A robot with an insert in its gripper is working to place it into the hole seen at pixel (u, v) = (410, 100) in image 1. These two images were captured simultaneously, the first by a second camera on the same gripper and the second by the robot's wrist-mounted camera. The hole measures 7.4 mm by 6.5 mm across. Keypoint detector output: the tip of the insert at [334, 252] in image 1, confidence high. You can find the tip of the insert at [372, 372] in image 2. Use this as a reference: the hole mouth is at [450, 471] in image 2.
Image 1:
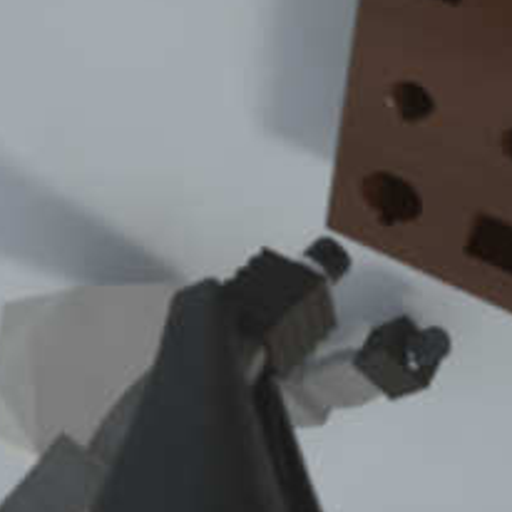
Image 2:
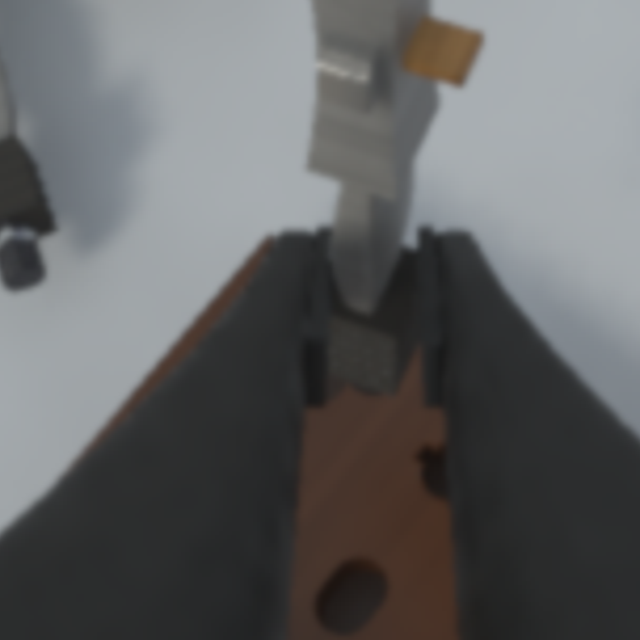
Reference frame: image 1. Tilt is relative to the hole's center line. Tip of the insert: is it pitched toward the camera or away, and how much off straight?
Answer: Toward, 4°
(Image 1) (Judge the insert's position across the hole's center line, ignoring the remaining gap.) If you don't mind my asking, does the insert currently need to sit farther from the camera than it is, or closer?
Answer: closer
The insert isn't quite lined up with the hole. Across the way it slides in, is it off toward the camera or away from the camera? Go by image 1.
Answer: away
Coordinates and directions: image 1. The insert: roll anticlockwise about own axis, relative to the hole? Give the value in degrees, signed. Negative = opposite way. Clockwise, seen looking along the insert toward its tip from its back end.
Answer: 18
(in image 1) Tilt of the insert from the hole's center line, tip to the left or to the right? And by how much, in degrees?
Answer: 12° right
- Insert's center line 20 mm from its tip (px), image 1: [229, 354]
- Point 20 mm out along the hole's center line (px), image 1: [347, 197]
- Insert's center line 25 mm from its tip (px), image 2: [373, 238]
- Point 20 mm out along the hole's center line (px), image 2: [434, 418]
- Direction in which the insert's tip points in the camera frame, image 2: [0.00, 0.57, 0.82]
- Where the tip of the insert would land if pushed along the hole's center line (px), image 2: [397, 438]
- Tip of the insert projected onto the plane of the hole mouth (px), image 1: [407, 137]
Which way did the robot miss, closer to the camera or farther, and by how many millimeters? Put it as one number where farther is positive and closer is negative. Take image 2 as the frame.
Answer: +6 mm
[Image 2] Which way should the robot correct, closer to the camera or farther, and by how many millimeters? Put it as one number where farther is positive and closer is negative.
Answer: -6 mm
